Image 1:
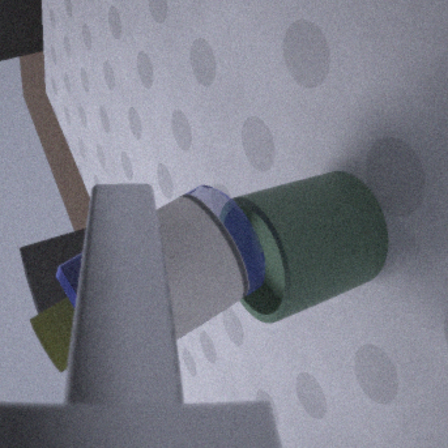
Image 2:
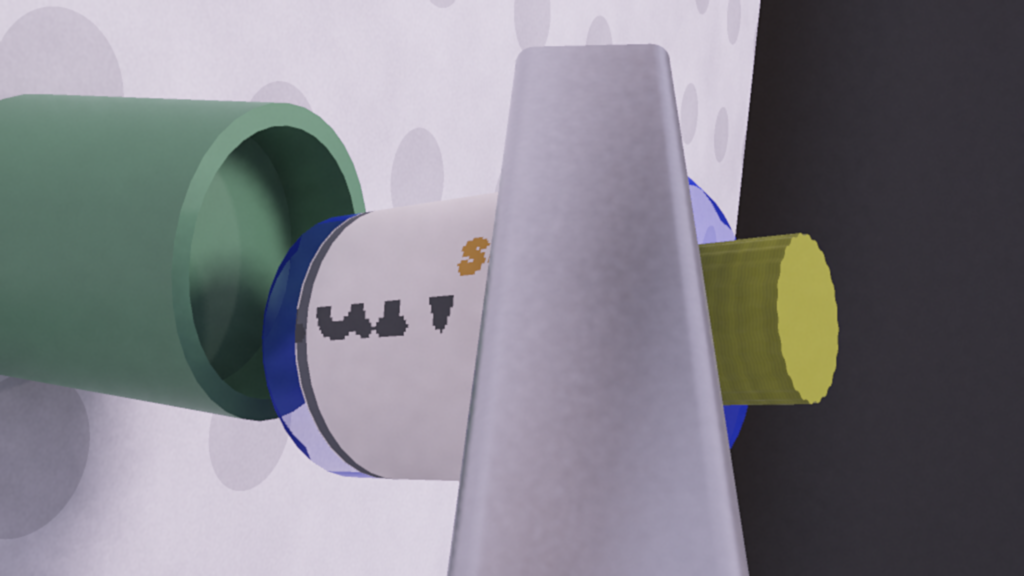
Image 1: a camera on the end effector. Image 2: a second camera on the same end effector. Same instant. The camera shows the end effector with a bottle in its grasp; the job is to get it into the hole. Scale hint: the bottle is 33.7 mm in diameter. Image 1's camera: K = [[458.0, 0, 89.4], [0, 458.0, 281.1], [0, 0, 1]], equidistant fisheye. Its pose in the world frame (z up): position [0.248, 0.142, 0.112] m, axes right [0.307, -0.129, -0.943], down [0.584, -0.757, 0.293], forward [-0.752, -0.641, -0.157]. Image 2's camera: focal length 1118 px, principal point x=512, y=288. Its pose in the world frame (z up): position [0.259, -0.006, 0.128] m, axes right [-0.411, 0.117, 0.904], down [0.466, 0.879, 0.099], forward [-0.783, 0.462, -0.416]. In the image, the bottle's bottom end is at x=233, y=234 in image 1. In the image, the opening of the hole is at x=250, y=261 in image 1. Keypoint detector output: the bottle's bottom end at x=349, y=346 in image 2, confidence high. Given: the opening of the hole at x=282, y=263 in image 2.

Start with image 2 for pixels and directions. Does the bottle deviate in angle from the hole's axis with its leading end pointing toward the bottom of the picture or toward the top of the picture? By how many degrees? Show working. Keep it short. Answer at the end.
Leading end at x=349, y=346
50 mm back along its center line: x=701, y=324
If it were straight, that would be at x=728, y=400
The difference has a component of 71.9 px toward the top of the picture
At about 9.27 px/mm, that's 71.9 / 9.27 = 7.8 mm
Its rear end leans asin(7.8 / 50) = 9° that way, so its leading end points toward the bottom of the picture
Answer: 9° down

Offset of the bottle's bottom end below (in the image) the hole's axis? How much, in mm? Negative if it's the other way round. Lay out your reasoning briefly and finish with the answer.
Leading end at x=349, y=346, hole at x=282, y=263
Gap along the axis ≈ 7.0 mm
Pushed straight in, it lands at x=304, y=339
Its miss has a component of 73.0 px toward the bottom of the picture
Scale that way ≈ 7.71 px/mm
Offset = 73.0 / 7.71 = 9.5 mm
Answer: +9.5

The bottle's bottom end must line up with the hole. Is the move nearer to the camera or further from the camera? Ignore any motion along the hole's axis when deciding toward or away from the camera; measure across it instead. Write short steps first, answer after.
Image 2: leading end at x=349, y=346, hole at x=282, y=263
Image 1: leading end at x=233, y=234, hole at x=250, y=261
Let g be the gap along the axis, d the offset away from image 2's camera, and s the offset downward in image 2
s ≈ 9.5 mm
In image 2 it looks 9.6 mm out along the axis: 0.81 g + 0.59 d - 0.02 s = 9.6
In image 1 it looks -9.0 mm across the axis (down is positive): -0.98 d - 0.22 s = -9.0
Solving: g = 7.0 mm, d = 7.1 mm
Answer: nearer

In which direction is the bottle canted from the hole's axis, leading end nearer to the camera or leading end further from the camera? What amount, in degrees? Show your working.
If it were straight, the bottle would be seen about 58° from end-on
It's seen about 47° from end-on
Its rear end leans 58 - 47 = 11° nearer to the camera, so its leading end points further from the camera
Answer: 11° further
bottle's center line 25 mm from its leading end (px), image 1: x=160, y=277
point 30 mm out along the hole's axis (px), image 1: x=163, y=290
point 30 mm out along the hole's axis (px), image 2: x=494, y=286
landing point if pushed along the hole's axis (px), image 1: x=252, y=228

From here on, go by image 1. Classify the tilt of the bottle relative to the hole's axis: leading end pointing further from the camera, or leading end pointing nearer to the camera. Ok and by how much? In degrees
6° nearer
